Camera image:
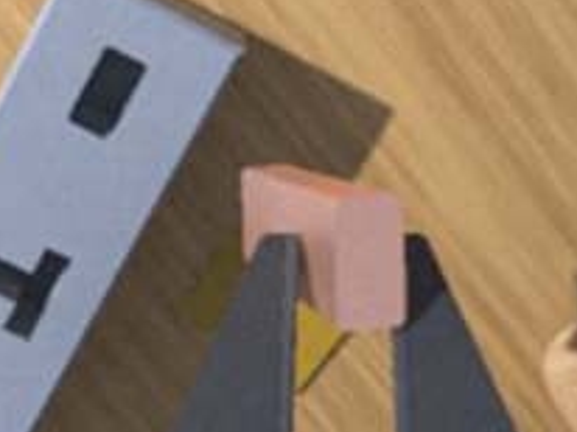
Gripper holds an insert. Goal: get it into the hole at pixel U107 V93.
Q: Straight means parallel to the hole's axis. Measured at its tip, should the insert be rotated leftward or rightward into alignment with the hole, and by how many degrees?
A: Rightward, 11.4°
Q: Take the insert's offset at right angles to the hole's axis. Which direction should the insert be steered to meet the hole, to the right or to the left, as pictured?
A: It should be steered to the left.
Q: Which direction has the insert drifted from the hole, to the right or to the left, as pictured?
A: It has drifted to the right.
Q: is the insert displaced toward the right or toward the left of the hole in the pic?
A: toward the right
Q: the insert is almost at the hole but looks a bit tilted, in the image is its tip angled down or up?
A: its tip is angled down.
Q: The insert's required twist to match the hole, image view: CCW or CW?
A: CW
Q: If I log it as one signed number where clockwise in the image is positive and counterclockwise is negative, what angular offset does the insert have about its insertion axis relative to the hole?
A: -28.8°
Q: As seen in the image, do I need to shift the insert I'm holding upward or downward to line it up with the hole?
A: upward
